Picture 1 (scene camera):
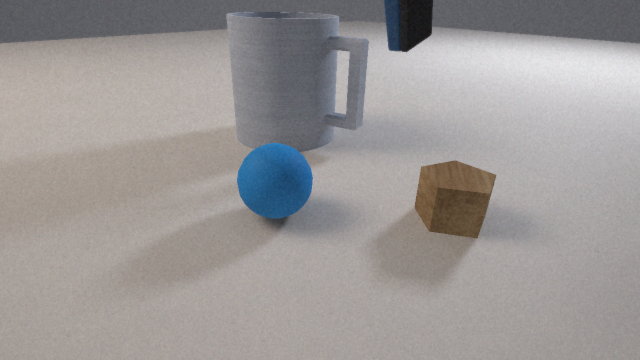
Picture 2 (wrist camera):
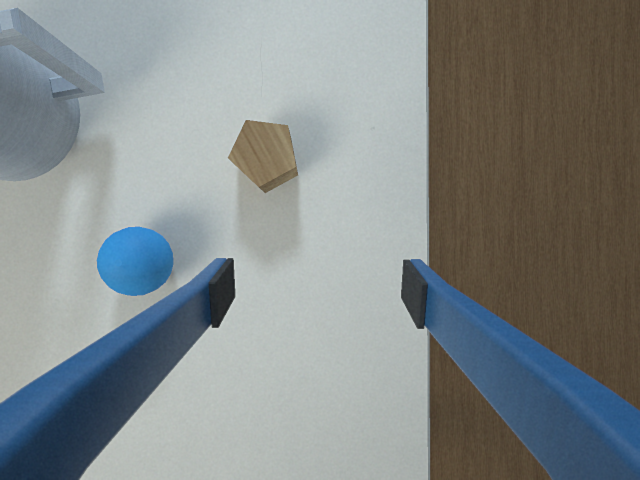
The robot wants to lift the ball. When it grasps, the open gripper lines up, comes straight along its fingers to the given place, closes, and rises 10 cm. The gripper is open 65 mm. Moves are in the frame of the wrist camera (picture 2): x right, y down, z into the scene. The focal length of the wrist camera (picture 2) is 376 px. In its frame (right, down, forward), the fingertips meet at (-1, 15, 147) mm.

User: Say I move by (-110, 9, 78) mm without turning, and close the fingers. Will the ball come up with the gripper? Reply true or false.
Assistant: true
